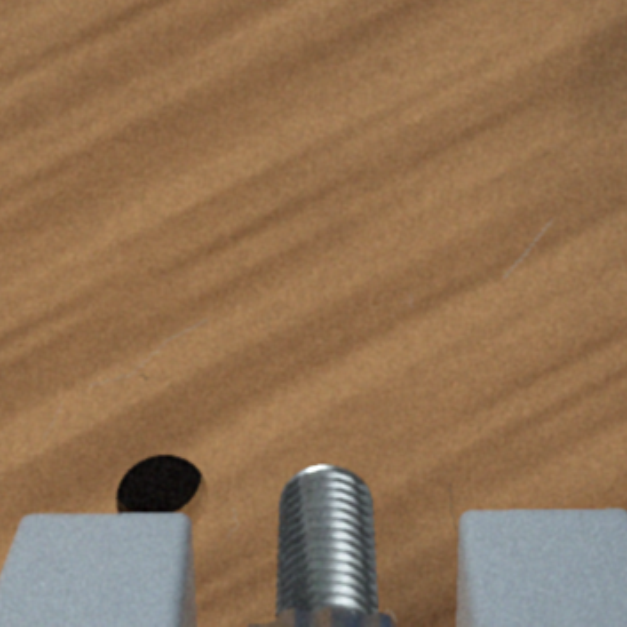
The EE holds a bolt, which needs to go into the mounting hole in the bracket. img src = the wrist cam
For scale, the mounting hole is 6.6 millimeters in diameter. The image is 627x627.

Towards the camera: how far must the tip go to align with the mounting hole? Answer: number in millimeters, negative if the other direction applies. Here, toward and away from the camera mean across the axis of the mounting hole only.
-4.3
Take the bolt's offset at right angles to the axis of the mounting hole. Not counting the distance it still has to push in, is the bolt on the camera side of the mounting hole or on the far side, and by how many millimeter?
On the camera side, 4.3 mm.
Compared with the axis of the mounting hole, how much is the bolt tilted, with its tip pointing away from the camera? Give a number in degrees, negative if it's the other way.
-7
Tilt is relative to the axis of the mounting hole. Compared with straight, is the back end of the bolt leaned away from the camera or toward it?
Away from the camera
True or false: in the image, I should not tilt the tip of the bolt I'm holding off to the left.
False
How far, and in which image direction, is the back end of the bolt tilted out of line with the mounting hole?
13° to the left
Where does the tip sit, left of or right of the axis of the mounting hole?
Right
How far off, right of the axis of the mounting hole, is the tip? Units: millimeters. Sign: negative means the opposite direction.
+10.2
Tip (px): (325, 501)
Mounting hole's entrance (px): (162, 497)
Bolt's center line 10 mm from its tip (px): (327, 608)
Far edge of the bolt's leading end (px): (338, 538)
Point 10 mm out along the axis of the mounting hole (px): (178, 566)
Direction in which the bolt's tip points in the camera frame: [0.00, -0.41, 0.91]
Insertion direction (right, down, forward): [-0.19, -0.24, 0.95]
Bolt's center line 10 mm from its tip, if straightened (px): (360, 581)
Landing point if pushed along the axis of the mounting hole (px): (280, 397)
